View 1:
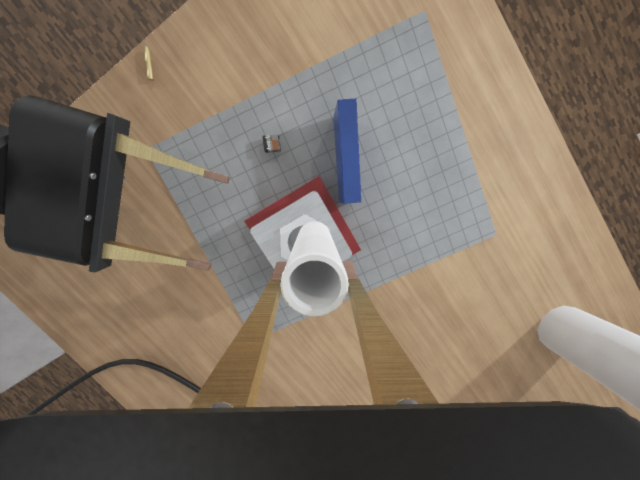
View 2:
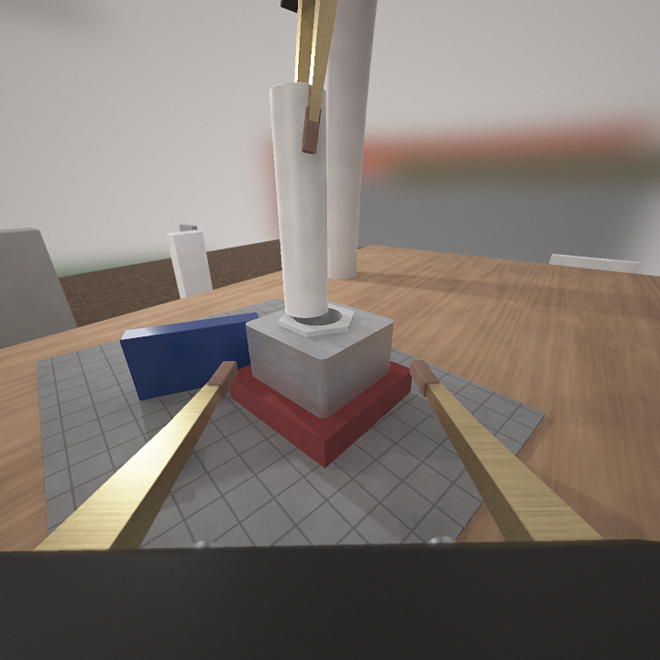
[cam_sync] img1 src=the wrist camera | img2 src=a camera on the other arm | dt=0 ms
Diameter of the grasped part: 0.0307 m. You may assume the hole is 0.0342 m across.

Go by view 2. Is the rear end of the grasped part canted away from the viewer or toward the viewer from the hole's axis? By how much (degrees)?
0°
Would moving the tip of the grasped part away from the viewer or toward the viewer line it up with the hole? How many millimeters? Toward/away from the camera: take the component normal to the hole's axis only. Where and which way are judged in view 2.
toward, 7.5 mm
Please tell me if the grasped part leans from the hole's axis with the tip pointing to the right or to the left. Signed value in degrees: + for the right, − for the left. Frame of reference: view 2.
0
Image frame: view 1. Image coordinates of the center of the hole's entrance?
(305, 242)
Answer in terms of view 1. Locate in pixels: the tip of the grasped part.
(314, 237)
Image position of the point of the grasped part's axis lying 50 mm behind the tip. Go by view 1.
(314, 248)
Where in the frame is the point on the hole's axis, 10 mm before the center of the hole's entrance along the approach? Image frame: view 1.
(304, 244)
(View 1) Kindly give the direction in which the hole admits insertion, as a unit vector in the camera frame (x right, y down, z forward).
[-0.02, -0.18, 0.98]
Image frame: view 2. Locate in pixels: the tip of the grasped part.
(306, 309)
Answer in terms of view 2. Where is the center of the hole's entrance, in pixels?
(317, 315)
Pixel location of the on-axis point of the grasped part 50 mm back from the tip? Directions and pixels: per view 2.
(303, 237)
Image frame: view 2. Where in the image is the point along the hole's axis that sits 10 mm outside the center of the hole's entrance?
(317, 302)
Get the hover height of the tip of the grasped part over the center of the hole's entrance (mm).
1.9 mm
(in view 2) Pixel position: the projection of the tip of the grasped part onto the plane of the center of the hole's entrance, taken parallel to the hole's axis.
(306, 312)
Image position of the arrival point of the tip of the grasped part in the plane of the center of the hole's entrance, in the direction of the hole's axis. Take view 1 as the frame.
(314, 236)
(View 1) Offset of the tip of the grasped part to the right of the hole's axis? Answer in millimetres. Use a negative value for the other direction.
+9.1
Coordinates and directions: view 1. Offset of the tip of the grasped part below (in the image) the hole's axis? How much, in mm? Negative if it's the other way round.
-5.6
